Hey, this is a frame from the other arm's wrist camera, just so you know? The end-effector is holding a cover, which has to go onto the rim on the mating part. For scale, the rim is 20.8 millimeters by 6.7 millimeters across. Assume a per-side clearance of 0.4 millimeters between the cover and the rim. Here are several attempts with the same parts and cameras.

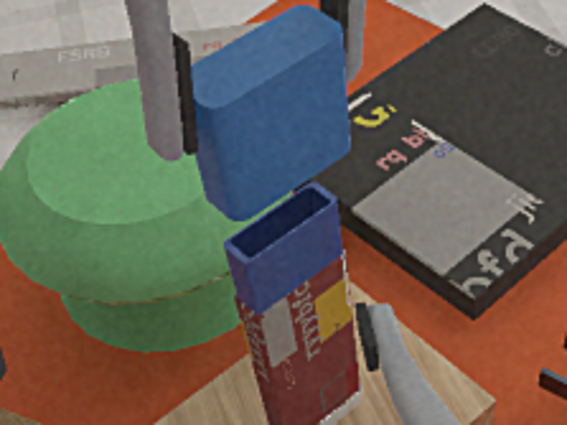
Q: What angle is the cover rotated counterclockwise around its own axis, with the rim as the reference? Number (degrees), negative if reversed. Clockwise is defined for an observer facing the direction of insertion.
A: 0
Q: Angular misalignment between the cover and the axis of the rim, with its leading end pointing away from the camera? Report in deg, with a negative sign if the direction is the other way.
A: 0
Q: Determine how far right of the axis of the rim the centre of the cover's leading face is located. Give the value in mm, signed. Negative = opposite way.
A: 1.2
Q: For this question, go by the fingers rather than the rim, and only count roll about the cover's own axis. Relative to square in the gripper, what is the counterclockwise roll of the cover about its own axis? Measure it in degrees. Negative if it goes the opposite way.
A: 0

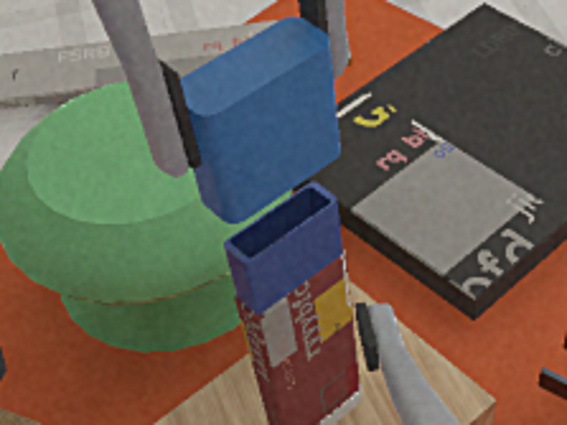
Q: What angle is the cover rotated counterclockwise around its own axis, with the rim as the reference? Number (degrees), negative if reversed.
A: 0
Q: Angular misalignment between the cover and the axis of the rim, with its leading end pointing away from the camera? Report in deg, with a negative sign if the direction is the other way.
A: 0
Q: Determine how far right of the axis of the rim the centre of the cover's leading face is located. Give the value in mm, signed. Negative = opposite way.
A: 0.0
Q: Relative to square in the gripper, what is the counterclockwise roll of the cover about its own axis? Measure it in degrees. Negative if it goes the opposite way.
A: 0

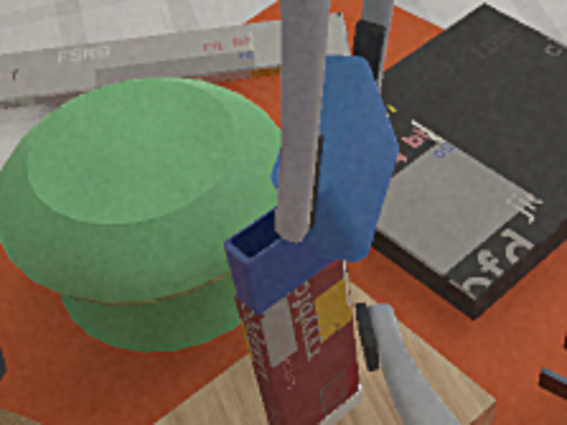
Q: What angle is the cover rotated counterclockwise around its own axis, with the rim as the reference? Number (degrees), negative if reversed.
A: 29
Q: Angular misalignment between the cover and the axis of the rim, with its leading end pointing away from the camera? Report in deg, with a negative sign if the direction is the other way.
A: 11
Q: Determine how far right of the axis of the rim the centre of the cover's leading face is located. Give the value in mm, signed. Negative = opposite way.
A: 13.3
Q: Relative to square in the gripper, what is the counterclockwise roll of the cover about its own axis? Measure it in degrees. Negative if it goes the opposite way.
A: -2

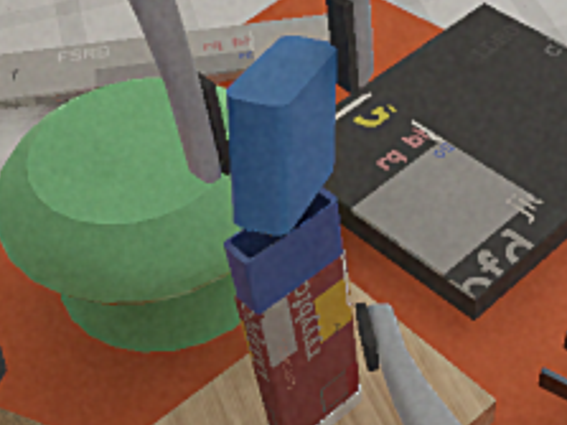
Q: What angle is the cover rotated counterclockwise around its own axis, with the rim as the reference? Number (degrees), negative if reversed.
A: 29
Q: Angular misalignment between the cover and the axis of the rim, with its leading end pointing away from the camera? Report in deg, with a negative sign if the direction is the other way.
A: -12
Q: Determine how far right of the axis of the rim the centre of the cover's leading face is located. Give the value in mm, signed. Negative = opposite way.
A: 1.5
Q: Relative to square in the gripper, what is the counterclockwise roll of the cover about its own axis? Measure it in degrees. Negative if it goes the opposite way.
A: 30

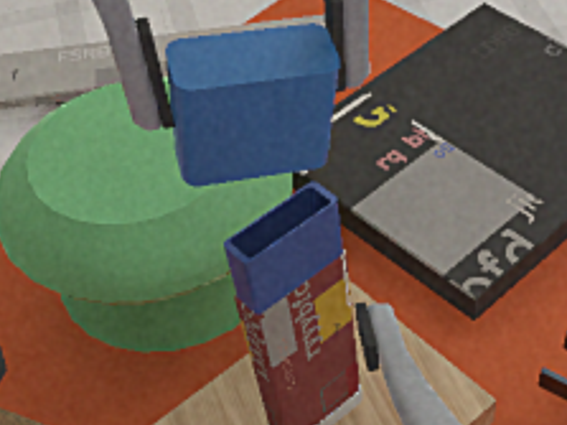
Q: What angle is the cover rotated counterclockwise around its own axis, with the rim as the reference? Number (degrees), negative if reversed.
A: -26
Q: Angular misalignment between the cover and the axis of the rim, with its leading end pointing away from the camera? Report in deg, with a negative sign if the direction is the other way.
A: 9
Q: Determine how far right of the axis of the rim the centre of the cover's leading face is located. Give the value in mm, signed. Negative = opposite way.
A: -2.6
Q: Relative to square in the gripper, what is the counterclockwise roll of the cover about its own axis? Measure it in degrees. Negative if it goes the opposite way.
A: 0

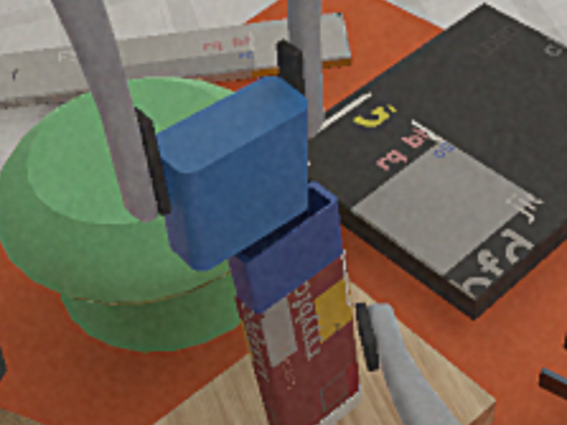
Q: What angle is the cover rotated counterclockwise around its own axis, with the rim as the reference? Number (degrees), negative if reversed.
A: 0
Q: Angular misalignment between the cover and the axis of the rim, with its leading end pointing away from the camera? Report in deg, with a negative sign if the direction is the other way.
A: 2
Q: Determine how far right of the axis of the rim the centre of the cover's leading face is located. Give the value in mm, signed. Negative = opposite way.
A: -6.8
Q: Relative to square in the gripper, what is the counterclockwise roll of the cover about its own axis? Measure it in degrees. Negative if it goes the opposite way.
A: 2

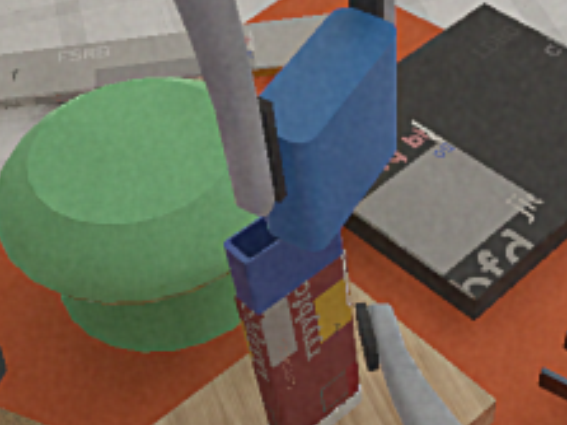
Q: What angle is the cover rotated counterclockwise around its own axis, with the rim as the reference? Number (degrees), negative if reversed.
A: 17
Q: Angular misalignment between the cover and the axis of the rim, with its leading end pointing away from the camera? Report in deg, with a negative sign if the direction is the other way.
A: 5
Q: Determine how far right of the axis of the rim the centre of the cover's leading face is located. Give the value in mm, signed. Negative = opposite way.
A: 9.0
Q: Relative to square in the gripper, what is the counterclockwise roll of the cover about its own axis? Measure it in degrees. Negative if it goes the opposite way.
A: 0
